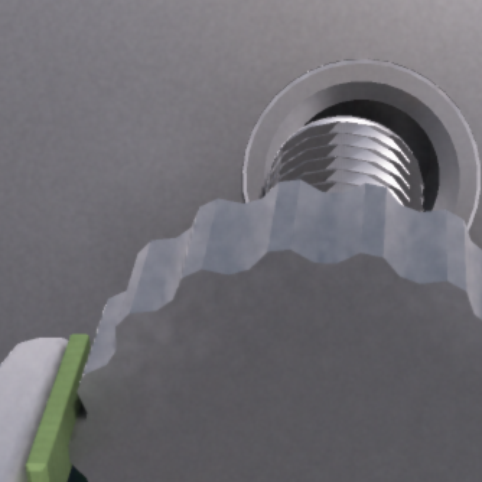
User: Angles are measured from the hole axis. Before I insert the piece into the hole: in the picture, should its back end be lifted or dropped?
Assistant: Lifted
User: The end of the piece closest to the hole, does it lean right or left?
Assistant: It leans right.
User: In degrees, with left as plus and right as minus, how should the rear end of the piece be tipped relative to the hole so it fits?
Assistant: -2°
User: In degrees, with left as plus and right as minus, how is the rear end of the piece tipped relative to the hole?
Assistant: +2°
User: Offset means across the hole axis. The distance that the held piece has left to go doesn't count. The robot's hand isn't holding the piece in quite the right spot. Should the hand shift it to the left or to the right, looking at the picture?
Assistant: It should shift it to the right.
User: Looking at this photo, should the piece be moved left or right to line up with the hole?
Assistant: It should be moved right.
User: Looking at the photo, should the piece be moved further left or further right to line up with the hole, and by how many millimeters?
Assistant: Further right, 2 mm
